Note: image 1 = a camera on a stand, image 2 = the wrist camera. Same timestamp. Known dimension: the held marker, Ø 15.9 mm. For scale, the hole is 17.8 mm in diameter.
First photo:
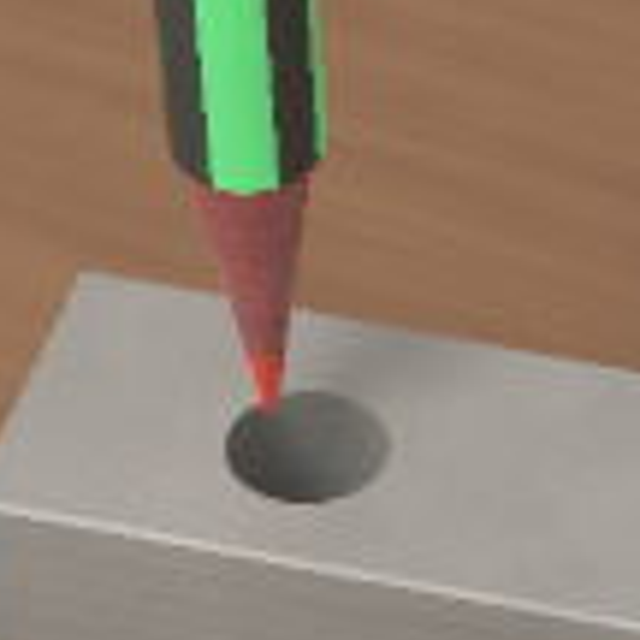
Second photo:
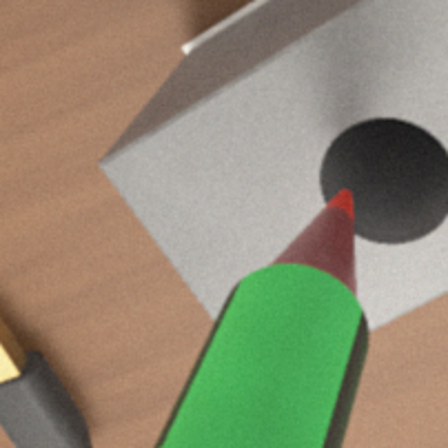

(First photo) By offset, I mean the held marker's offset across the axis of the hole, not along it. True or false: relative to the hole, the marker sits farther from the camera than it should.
True
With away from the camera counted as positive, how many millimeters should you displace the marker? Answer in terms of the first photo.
-3.5 mm
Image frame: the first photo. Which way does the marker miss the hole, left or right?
left
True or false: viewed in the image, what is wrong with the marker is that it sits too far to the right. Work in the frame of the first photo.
False
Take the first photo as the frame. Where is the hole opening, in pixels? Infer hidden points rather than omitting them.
x=307, y=447
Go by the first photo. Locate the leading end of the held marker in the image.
x=270, y=405
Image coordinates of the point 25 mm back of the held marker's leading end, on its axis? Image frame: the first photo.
x=254, y=223
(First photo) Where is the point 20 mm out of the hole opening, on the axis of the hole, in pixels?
x=296, y=304
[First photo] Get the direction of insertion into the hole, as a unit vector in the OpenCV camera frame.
[-0.07, 0.62, 0.78]
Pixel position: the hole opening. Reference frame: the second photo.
x=387, y=182
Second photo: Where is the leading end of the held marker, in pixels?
x=345, y=195
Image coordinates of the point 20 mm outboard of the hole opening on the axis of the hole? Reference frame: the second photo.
x=366, y=250
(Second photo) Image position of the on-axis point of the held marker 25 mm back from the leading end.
x=311, y=285
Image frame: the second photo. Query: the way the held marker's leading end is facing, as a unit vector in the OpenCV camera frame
[0.19, -0.39, 0.90]
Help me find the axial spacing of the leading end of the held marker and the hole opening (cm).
0.31
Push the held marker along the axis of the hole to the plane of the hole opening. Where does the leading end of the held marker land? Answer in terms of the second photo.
x=349, y=185
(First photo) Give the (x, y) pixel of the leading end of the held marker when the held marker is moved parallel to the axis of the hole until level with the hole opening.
x=272, y=426
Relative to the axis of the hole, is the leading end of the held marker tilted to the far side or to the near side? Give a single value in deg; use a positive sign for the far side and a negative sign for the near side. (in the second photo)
0
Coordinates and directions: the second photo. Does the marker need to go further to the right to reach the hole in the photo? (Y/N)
Y
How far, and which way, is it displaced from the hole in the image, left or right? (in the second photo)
4.5 mm left
